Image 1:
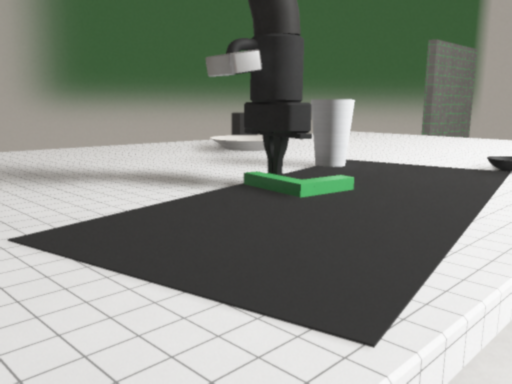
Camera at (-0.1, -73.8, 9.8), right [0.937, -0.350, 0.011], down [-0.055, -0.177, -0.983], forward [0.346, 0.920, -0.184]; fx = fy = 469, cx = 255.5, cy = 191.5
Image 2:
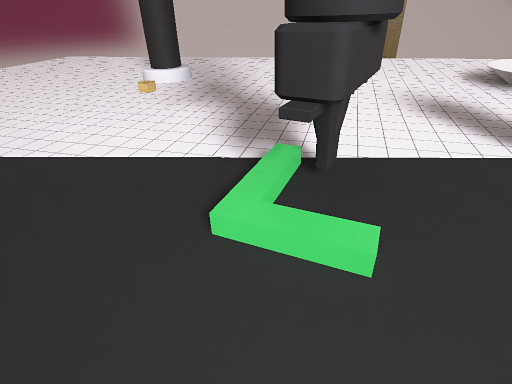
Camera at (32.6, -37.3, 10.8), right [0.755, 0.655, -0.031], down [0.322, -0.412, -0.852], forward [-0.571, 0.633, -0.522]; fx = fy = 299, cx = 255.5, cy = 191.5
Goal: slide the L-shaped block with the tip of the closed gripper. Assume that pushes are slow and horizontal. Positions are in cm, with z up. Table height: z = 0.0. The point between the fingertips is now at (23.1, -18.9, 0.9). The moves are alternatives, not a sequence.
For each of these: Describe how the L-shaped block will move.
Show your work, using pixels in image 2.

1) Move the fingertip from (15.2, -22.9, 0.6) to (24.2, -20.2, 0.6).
Center of mass: (278, 199)
Path: (213, 156) to (329, 176)
Looking along the push, its line passes 4.3 cm left of the center of mass.
Pushing on the left turns it clockwise.
Answer: It slides, and turns clockwise by about 40° (seen from above).

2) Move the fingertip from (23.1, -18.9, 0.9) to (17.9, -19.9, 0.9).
Center of mass: (278, 199)
Path: (325, 162) to (263, 150)
Looking along the push, its line passes 6.0 cm right of the center of mass.
Pushing on the right turns it counterclockwise.
Answer: It slides, and turns counterclockwise by about 25° (seen from above).

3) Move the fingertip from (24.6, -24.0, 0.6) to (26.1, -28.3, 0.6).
Center of mass: (278, 199)
Path: (305, 202) to (282, 251)
Looking along the push, its line passes 1.5 cm left of the center of mass.
Pushing on the left turns it clockwise.
Answer: It slides, and turns clockwise by about 15° (seen from above).
